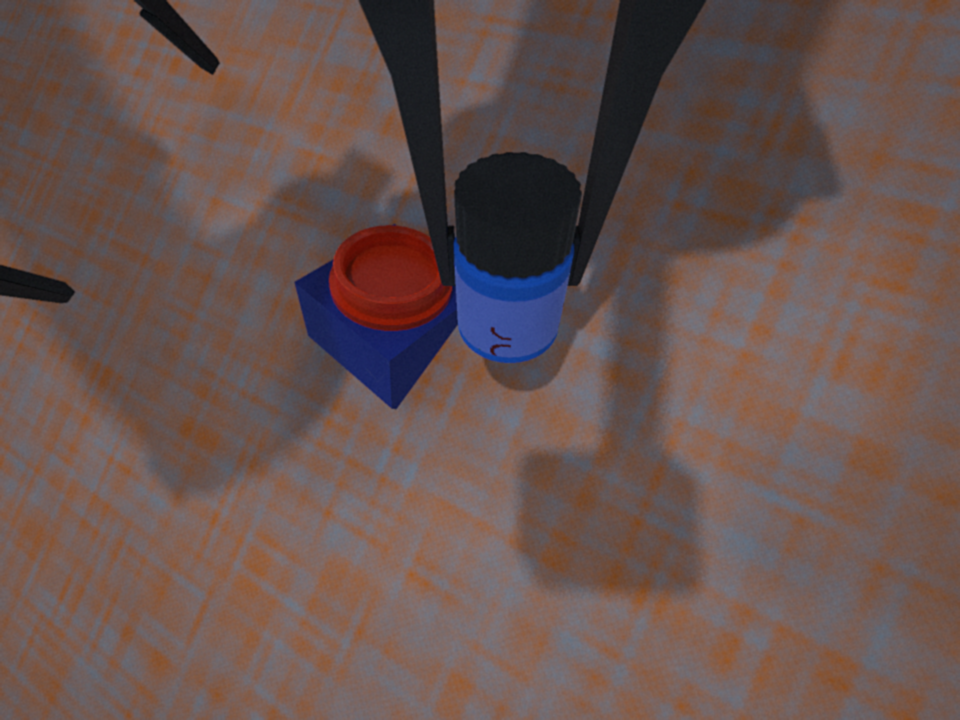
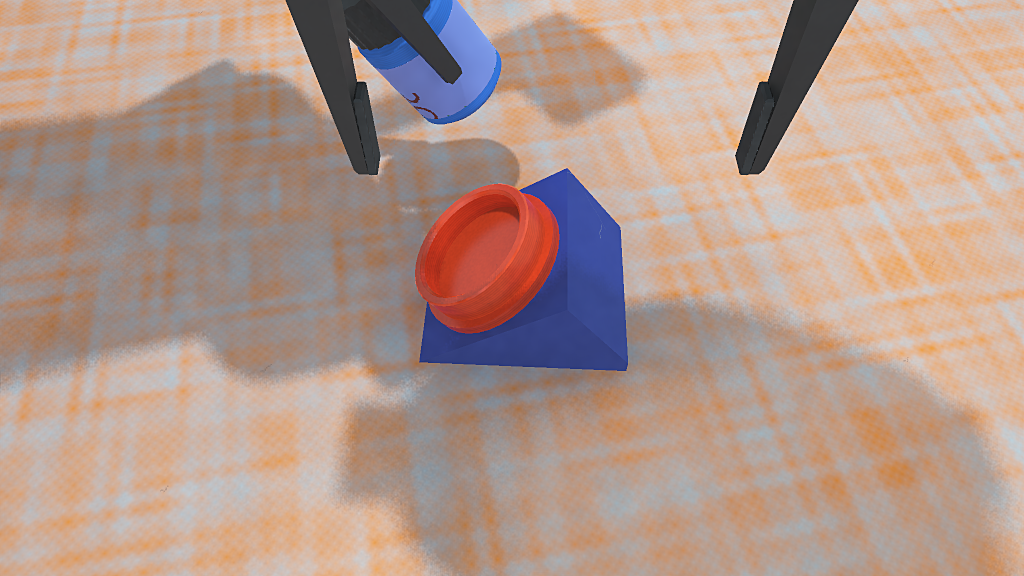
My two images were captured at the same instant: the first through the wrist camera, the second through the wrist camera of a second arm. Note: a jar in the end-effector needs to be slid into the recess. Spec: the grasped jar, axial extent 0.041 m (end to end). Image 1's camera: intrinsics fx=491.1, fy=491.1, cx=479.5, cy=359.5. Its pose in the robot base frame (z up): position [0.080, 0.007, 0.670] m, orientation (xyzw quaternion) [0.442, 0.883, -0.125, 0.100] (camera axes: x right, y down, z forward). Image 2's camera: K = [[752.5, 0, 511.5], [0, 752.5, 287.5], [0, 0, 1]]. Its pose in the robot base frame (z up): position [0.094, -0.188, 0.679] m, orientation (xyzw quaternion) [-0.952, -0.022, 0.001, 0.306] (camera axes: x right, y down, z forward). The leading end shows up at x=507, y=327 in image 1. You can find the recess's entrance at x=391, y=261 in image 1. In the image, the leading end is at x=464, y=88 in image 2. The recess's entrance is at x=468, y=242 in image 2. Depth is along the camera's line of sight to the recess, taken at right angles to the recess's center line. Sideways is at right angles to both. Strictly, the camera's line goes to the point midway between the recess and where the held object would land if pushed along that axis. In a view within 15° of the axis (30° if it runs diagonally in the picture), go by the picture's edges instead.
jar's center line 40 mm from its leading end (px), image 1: x=517, y=193
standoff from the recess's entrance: 9.0 mm
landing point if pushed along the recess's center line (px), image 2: x=485, y=111
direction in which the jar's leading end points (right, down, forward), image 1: [0.00, 0.59, 0.81]
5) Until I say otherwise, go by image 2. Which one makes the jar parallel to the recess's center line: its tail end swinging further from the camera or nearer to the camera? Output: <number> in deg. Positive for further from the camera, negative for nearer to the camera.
7
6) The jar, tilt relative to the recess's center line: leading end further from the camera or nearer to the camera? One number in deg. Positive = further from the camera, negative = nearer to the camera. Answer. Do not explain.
7
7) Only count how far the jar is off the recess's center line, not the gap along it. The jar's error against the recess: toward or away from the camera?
Away
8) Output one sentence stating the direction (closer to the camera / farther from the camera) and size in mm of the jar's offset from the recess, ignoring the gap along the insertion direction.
The jar is 36.0 mm farther from the camera.
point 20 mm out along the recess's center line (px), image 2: x=411, y=193
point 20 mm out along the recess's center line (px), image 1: x=389, y=205
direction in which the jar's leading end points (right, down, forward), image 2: [0.52, 0.44, 0.73]
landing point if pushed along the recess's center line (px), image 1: x=502, y=348
